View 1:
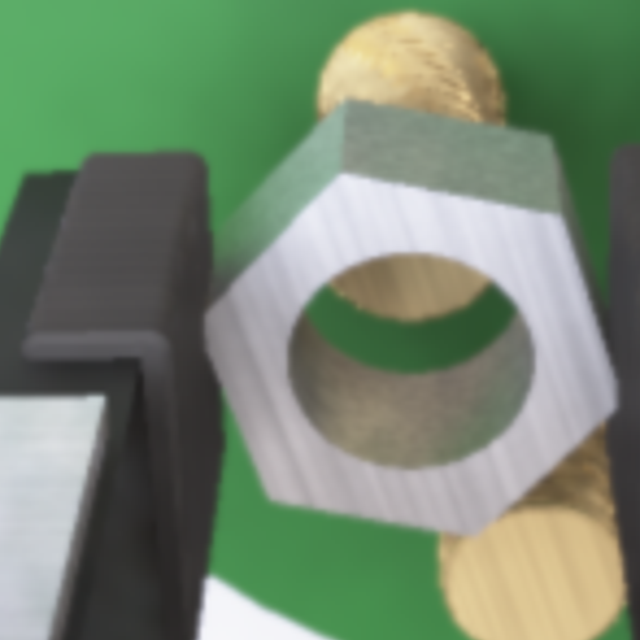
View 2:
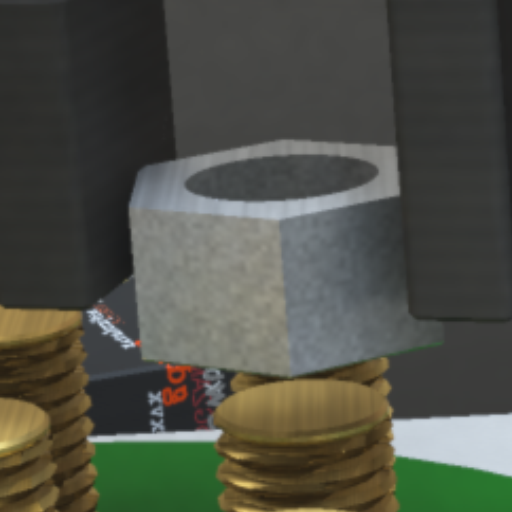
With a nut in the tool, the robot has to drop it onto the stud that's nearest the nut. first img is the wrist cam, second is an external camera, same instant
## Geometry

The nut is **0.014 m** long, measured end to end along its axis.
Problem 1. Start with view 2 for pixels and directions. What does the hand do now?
It's lined up and straight, so push it straight on.
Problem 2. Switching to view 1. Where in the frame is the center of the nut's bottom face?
[411, 273]
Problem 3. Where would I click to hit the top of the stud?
[409, 232]
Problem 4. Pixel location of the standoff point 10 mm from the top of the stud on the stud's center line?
[409, 293]
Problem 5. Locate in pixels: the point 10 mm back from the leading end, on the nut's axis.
[411, 338]
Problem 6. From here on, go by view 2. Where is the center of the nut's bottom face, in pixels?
[293, 328]
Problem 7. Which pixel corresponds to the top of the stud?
[300, 404]
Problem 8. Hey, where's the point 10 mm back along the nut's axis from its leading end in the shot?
[284, 217]
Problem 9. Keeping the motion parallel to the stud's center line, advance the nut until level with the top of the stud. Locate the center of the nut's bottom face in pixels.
[299, 404]
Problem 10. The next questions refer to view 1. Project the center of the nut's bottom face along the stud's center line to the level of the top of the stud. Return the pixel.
[411, 232]
